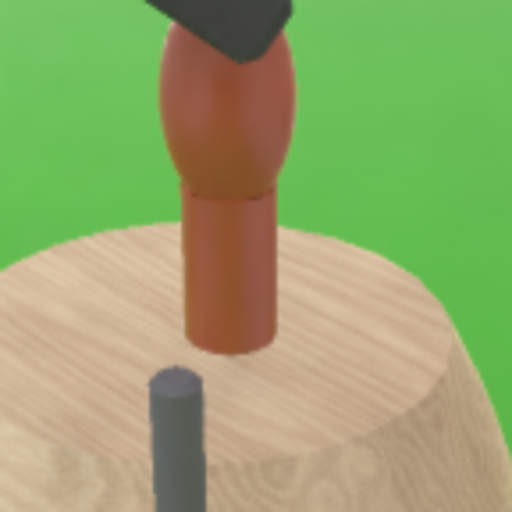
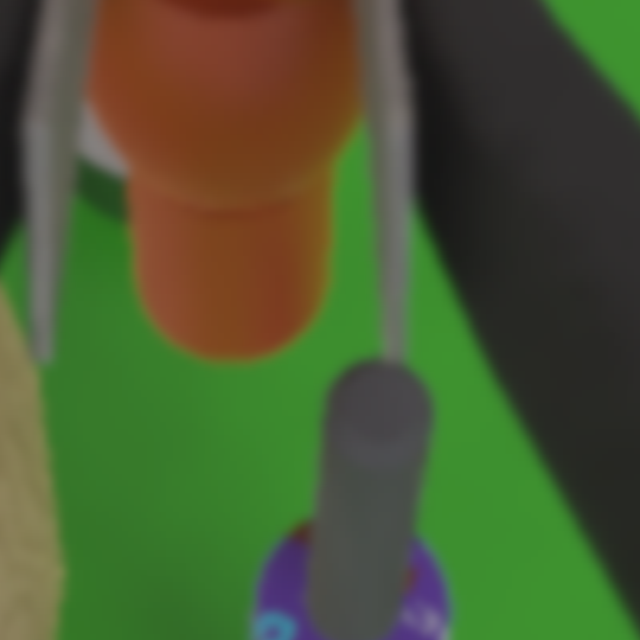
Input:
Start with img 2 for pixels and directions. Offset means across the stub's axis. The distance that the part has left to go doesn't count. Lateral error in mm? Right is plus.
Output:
-9.6 mm
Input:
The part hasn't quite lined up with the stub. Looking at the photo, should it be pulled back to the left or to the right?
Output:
It should be pulled back to the right.
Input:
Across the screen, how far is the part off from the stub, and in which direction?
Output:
9.6 mm to the left
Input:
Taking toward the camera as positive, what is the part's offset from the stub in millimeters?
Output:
-7.6 mm
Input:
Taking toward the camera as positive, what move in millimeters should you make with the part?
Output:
7.6 mm
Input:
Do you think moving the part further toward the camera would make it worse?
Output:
No
